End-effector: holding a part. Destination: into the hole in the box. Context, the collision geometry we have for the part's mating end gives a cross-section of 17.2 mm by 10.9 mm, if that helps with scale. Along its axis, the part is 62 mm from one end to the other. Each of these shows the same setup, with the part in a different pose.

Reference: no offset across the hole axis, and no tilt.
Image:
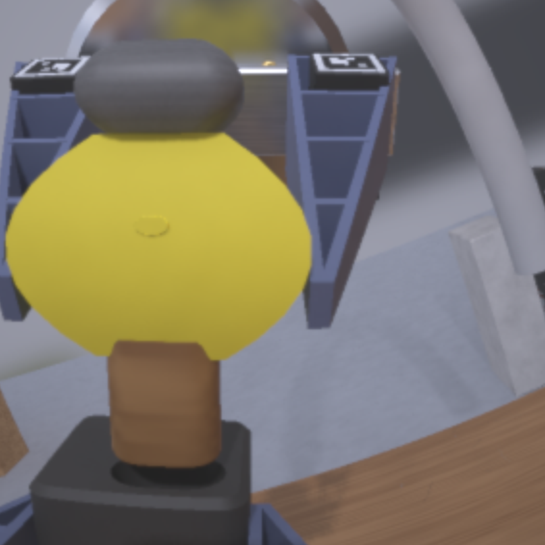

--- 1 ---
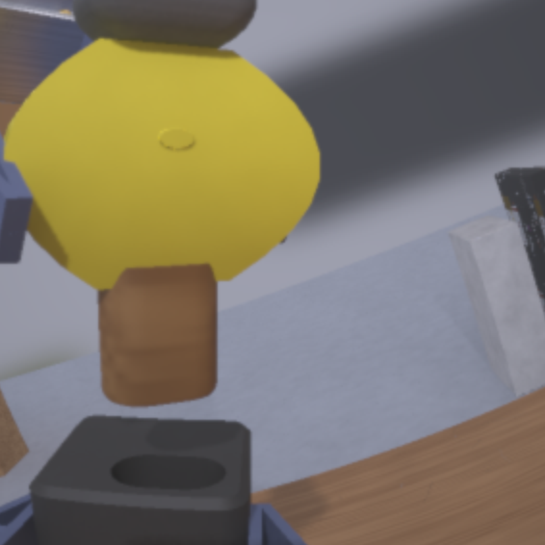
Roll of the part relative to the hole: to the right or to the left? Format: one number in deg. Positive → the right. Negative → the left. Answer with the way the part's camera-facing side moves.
27.2

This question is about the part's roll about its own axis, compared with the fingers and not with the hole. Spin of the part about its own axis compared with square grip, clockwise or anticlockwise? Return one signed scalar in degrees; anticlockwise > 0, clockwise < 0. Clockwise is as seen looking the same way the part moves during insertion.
-18.9

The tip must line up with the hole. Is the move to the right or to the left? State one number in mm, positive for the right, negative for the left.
0.6

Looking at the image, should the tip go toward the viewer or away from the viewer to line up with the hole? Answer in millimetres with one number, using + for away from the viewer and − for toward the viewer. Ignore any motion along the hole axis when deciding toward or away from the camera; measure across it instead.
3.6

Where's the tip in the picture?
(160, 390)

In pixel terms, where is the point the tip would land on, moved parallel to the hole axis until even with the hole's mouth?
(164, 481)

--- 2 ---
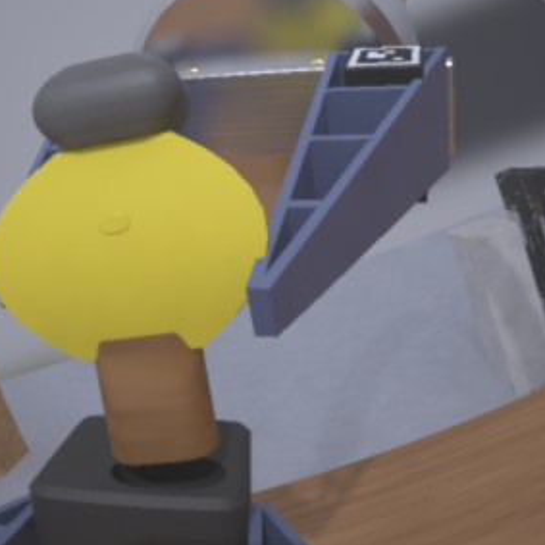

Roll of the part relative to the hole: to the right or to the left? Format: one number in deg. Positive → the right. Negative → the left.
-2.7

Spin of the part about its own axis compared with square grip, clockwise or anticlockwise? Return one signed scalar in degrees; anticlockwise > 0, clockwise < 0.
14.4

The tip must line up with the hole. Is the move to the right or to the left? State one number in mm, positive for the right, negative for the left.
0.0

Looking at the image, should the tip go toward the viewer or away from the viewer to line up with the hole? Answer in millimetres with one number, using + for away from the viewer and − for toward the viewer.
-0.3

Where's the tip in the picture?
(167, 452)

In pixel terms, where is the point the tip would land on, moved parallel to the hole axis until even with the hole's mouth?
(167, 470)

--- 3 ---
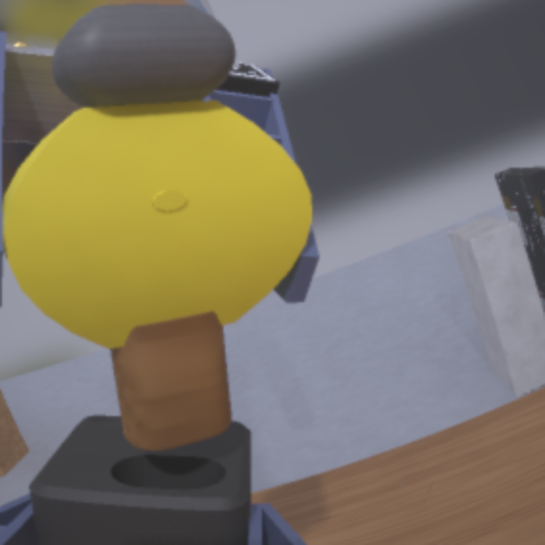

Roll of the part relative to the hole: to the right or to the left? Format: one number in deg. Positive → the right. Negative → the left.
27.5

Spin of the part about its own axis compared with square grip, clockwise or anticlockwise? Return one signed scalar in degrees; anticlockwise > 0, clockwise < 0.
0.4

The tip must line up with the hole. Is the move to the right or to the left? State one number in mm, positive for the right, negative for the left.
-2.0

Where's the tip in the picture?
(178, 429)

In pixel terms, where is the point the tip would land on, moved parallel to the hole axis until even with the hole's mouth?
(180, 471)

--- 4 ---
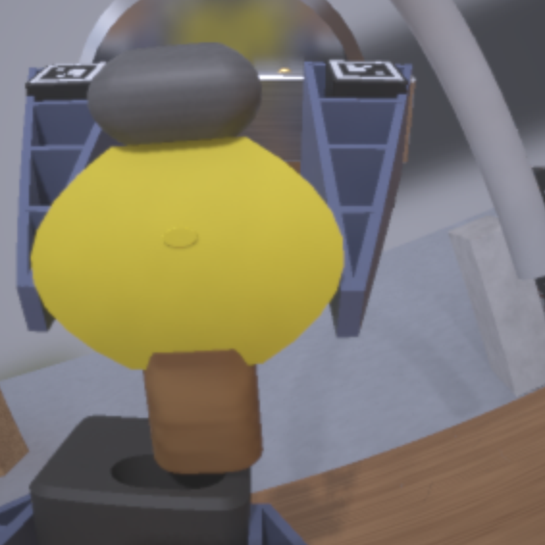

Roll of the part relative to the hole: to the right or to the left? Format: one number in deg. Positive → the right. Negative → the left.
0.2

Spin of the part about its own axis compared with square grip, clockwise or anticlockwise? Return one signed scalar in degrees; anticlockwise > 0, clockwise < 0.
0.1

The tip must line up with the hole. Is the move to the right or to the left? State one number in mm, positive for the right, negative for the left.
-6.6

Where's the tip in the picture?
(209, 457)

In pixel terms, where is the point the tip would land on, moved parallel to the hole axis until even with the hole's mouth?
(209, 470)

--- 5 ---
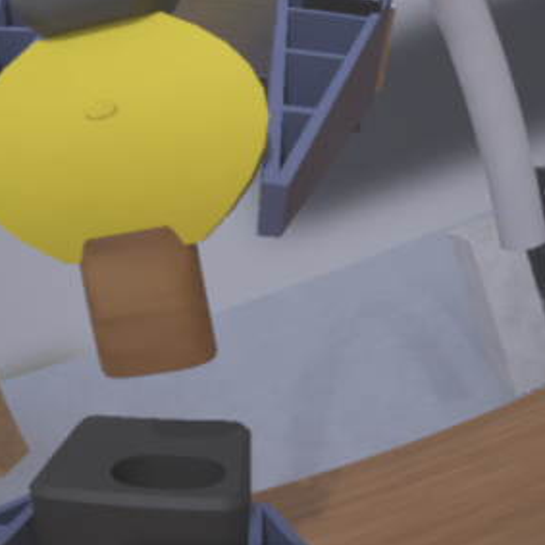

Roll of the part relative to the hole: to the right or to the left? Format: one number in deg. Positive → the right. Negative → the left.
-0.5

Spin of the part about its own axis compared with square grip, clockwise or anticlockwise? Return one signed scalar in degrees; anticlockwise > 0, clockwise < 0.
-1.5

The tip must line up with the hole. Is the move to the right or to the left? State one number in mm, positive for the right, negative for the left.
0.5

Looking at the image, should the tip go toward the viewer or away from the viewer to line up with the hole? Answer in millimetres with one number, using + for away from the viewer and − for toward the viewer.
4.2

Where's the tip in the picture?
(160, 364)

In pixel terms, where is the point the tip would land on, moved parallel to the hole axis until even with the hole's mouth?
(165, 483)

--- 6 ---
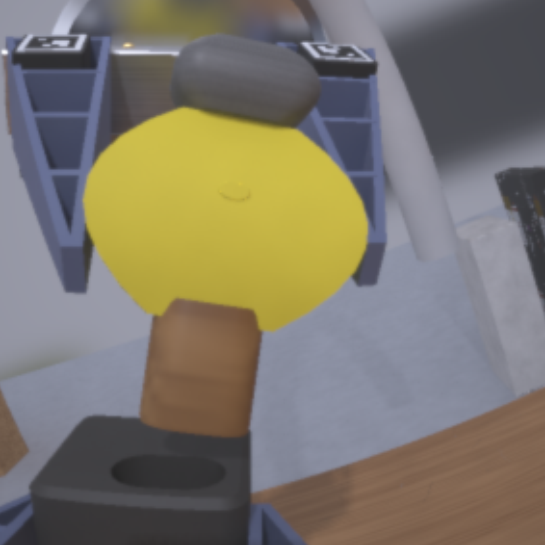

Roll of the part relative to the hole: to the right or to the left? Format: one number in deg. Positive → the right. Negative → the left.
11.3

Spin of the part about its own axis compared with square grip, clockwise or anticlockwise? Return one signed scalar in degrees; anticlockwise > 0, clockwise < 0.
1.0

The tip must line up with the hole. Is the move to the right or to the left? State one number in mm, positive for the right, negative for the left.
-4.3

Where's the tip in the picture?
(193, 427)

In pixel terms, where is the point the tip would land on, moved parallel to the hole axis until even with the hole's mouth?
(195, 472)
